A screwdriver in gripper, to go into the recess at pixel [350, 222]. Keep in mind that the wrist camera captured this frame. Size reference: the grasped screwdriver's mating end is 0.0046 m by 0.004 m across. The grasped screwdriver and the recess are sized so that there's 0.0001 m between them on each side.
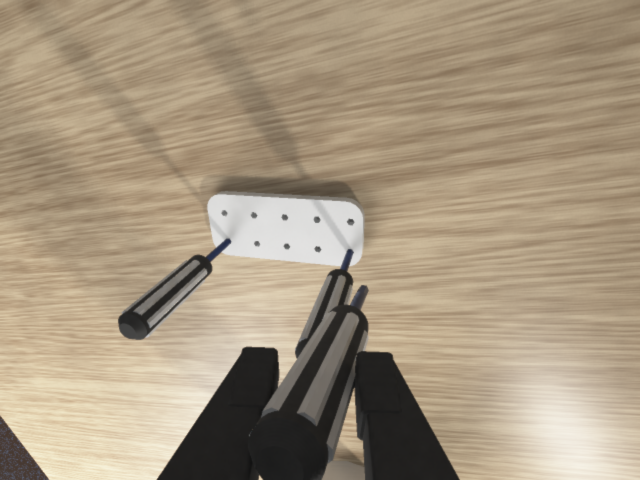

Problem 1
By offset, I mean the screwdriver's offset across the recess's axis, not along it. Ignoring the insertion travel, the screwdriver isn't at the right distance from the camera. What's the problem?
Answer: It's too far from the camera.

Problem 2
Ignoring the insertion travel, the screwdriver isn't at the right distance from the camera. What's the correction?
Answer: Bring it closer to the camera.

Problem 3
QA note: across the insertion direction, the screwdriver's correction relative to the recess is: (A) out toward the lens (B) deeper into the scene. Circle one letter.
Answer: A

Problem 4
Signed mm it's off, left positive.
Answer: -16.8 mm

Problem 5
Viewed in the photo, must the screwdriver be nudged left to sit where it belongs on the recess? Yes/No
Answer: Yes

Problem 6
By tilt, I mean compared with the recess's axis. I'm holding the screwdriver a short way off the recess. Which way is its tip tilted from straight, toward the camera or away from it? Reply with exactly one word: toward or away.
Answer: away

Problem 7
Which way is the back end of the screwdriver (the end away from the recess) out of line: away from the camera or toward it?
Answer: Toward it

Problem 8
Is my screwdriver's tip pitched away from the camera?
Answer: Yes.

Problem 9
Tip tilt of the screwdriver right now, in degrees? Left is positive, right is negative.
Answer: -5.4°

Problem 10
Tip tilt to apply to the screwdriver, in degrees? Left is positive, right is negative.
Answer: +5.4°
